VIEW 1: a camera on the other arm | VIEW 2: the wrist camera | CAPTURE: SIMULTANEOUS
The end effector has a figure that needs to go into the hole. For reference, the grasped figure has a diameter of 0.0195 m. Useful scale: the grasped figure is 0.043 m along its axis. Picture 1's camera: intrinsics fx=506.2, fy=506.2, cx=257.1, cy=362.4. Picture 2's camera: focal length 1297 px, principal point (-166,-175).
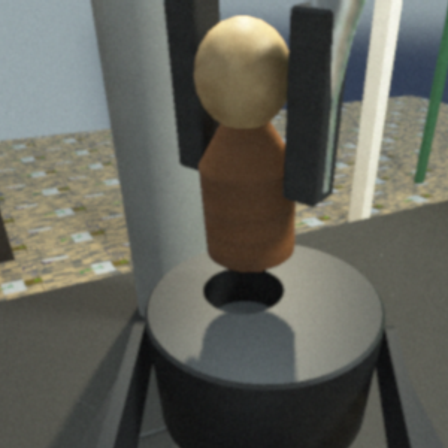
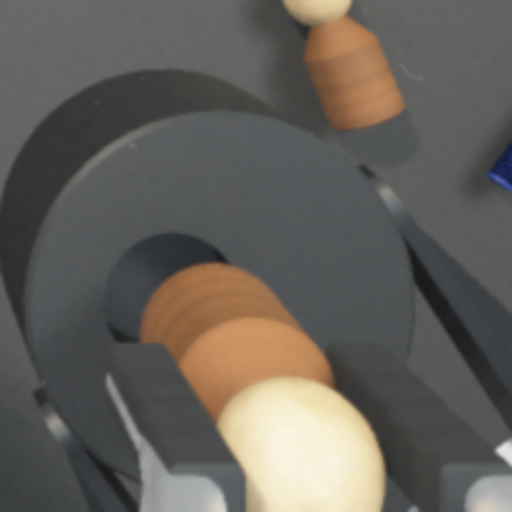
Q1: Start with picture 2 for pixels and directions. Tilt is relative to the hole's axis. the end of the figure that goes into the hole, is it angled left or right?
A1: right

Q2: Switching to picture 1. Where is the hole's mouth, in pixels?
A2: (243,289)

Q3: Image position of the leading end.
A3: (250,249)

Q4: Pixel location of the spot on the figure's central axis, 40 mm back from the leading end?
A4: (242,41)

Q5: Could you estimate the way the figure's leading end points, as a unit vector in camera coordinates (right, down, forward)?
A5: [0.03, 0.74, 0.67]

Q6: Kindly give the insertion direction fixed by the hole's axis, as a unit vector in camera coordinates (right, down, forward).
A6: [0.00, 0.73, 0.68]

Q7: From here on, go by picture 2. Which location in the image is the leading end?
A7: (213,335)

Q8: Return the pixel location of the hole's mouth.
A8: (172,301)

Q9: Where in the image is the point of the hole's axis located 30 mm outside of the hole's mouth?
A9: (237,394)

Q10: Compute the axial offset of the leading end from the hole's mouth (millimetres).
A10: 11.8 mm

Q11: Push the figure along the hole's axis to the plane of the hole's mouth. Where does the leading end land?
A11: (189,302)

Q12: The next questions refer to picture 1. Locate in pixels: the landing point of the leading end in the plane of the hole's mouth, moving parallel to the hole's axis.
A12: (251,292)
